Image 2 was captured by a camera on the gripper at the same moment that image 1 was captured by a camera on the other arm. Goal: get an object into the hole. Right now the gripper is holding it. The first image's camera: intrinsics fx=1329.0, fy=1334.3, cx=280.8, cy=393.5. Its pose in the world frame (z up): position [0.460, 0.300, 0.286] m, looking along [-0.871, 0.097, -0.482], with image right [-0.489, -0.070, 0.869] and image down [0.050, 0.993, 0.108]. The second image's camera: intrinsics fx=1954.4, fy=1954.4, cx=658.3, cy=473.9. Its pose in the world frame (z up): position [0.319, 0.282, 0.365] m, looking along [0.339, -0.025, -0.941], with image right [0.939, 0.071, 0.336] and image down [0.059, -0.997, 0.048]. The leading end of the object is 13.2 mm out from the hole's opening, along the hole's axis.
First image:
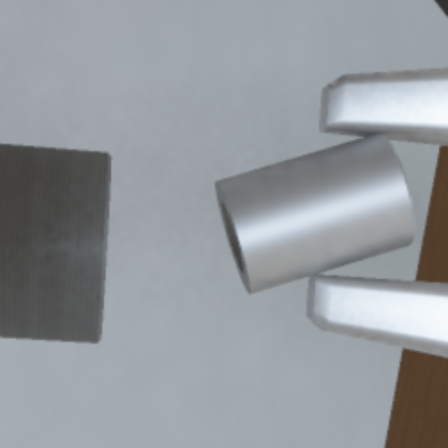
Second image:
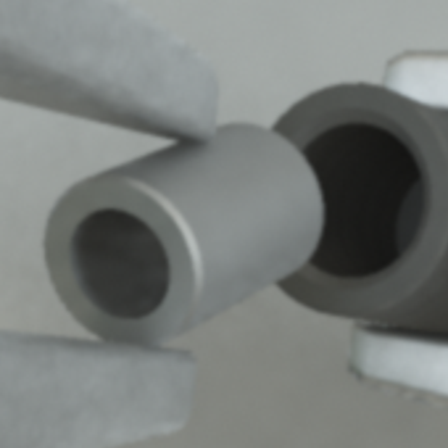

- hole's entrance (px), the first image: [106, 248]
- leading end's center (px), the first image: [232, 238]
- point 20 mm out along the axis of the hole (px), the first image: [296, 262]
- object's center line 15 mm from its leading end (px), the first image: [366, 197]
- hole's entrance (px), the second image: [347, 198]
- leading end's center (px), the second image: [250, 202]
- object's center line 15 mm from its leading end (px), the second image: [146, 251]
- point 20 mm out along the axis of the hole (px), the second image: [224, 163]
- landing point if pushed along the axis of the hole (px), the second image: [329, 223]
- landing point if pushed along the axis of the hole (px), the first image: [107, 228]
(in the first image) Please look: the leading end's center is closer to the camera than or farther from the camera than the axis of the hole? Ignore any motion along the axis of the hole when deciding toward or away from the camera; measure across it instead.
farther
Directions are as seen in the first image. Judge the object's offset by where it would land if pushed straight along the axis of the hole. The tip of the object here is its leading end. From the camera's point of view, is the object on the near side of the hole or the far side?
The far side.
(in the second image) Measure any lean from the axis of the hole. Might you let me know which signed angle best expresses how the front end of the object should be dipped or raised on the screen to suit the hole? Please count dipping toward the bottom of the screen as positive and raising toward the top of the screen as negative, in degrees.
+20°
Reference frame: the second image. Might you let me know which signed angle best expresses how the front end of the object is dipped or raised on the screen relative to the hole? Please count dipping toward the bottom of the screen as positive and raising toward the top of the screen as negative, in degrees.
-20°
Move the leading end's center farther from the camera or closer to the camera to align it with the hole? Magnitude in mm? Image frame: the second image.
closer, 1.1 mm
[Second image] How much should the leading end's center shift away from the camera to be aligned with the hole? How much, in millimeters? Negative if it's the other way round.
-1.1
